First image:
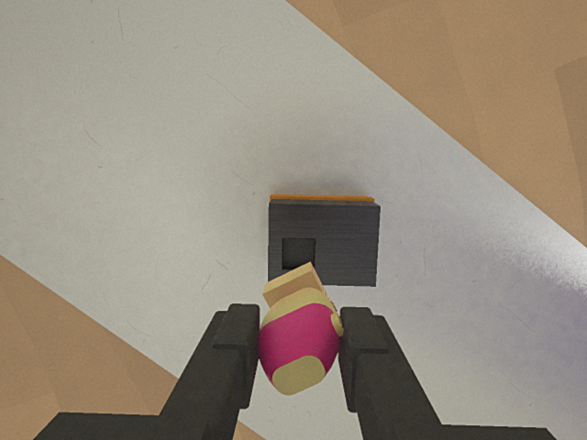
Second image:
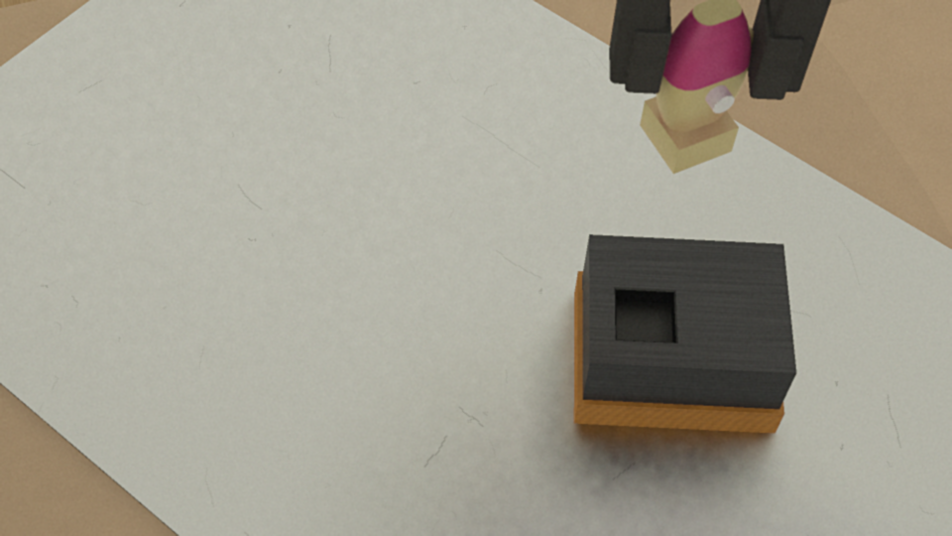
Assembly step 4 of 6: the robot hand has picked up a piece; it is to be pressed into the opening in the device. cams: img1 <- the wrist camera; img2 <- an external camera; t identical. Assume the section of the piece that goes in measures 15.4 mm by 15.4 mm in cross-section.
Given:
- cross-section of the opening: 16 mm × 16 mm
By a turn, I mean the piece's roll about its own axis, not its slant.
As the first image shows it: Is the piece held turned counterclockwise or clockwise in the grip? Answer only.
counterclockwise

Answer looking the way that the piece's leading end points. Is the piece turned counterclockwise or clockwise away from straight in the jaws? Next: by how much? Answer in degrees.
counterclockwise, 28.0°

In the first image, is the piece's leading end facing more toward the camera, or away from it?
away
